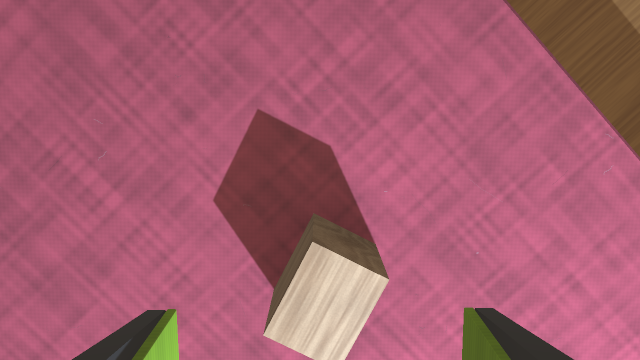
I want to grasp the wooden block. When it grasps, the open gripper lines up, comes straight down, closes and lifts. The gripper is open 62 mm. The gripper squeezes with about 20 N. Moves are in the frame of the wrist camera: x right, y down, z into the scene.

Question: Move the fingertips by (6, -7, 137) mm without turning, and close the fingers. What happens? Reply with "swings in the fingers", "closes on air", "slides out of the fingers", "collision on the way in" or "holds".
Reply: holds

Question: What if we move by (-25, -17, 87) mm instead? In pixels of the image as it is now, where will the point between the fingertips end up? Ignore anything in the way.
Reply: (255, 226)

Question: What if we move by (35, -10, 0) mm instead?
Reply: (481, 298)

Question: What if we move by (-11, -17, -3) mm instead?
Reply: (269, 267)

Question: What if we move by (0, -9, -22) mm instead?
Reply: (320, 327)

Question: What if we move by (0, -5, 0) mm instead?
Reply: (320, 319)

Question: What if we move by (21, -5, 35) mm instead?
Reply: (394, 287)
